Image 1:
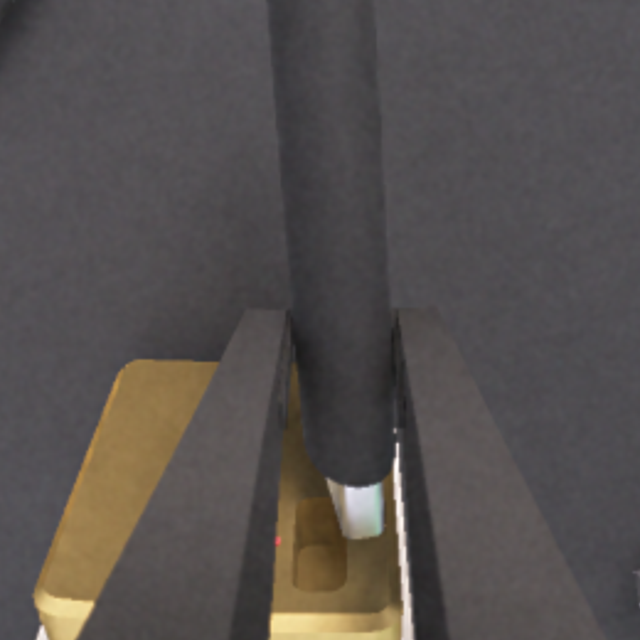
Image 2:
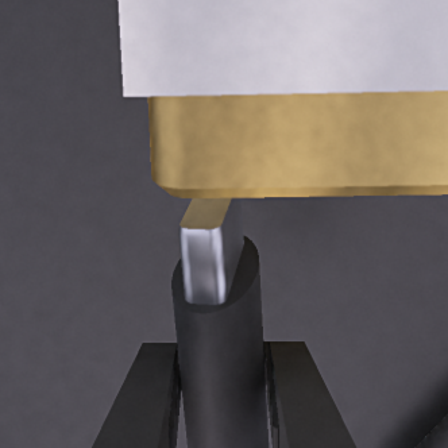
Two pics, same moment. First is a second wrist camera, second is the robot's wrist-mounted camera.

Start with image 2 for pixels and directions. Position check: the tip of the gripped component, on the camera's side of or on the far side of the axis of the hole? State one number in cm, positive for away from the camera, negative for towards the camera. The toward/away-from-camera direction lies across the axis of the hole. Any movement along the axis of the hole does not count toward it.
0.20

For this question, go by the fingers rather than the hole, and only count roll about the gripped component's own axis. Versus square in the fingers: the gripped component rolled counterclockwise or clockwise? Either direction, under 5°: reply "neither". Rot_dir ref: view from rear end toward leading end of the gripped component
Counterclockwise

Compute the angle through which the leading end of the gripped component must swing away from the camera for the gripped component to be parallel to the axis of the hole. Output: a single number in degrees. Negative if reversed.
4

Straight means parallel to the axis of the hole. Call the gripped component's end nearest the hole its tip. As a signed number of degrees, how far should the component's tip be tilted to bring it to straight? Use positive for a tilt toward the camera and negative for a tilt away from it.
-4°

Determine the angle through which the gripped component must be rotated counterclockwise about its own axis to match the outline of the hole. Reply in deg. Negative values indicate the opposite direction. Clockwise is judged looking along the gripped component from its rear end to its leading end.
-11

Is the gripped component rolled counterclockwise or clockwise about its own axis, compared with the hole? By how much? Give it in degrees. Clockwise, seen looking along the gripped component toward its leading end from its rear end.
Counterclockwise, 11°

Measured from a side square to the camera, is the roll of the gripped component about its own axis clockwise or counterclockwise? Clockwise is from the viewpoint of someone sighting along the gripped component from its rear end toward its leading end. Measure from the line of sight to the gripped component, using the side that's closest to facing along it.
Counterclockwise

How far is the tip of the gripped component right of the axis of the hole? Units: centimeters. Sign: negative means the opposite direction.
-0.46
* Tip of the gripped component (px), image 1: (353, 500)
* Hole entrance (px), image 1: (320, 542)
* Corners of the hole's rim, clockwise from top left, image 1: (296, 497), (346, 497), (346, 591), (290, 591)
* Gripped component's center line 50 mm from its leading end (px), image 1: (329, 149)
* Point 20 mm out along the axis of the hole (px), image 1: (316, 433)
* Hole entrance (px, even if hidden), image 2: (245, 159)
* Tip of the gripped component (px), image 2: (211, 200)
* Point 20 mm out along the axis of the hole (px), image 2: (247, 301)
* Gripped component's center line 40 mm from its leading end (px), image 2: (229, 441)
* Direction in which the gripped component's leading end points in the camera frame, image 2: [-0.07, -0.94, -0.33]
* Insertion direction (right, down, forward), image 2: [-0.02, -0.97, -0.26]
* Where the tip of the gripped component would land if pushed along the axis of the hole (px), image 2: (210, 155)
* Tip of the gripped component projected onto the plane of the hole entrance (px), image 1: (353, 532)
